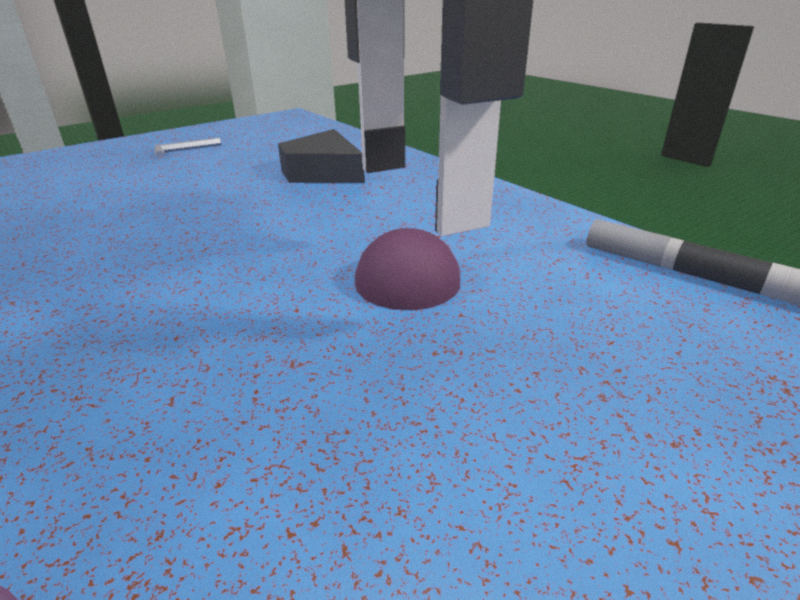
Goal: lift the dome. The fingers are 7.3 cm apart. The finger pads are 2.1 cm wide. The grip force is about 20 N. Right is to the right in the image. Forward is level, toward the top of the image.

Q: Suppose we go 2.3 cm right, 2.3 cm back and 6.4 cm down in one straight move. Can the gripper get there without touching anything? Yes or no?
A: No
